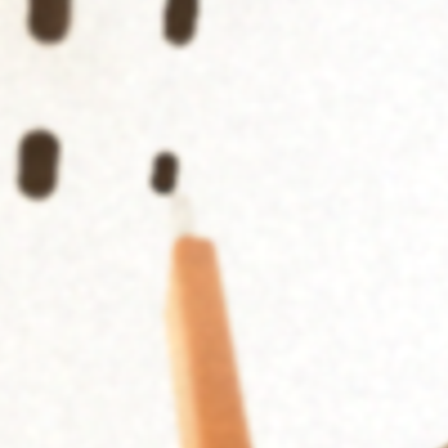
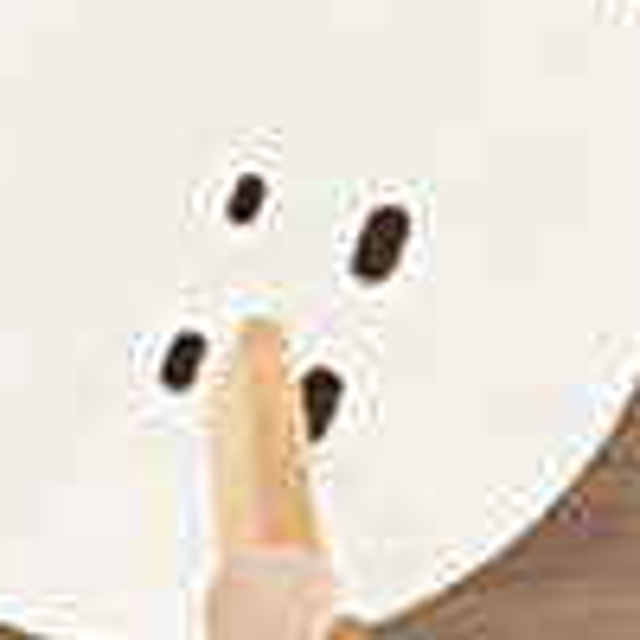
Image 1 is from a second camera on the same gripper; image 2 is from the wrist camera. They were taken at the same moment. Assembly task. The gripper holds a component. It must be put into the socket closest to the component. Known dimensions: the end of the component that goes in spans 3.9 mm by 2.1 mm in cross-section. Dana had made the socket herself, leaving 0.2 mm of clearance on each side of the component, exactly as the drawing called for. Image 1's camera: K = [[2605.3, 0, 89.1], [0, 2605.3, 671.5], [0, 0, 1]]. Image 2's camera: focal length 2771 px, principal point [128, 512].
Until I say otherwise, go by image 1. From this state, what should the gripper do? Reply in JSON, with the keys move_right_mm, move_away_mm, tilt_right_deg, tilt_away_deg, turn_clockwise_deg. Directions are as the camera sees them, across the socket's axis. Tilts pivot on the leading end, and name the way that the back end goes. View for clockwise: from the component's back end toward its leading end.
{"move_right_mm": -0.7, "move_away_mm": 2.8, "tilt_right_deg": 0, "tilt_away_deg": 0, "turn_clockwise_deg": 0}

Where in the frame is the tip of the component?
[179, 213]

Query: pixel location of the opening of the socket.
[164, 173]

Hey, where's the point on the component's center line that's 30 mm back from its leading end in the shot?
[204, 375]

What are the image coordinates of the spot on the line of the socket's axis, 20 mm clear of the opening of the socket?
[178, 266]

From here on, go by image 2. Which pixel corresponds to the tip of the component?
[240, 302]

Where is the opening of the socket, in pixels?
[246, 199]

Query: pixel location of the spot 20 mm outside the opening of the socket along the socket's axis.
[257, 285]

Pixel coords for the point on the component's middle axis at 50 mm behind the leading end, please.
[273, 602]

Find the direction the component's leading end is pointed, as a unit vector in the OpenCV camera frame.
[0.00, -0.41, 0.91]

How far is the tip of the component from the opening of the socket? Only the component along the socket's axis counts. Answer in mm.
15.9 mm

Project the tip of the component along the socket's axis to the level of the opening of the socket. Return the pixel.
[232, 233]

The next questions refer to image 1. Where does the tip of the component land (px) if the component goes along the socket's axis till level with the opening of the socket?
[168, 141]

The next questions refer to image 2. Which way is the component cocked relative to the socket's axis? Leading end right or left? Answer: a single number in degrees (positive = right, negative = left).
0

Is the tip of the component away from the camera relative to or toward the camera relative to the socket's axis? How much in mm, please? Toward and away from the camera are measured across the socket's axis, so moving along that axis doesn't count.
Away, 2.6 mm

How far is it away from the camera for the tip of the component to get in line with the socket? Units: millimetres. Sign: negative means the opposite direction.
-2.6
